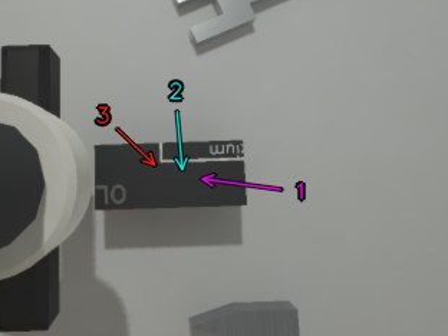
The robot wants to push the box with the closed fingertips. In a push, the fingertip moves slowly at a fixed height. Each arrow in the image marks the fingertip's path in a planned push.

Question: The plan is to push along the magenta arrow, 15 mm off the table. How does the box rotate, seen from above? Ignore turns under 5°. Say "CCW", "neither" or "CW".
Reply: neither
